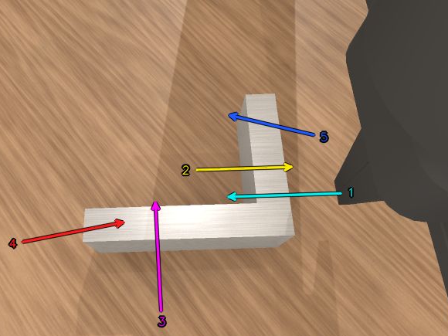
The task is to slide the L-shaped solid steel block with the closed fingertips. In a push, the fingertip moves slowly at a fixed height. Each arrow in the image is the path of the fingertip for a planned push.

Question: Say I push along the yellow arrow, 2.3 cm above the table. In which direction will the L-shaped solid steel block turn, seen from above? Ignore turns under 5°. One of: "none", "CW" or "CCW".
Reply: CW
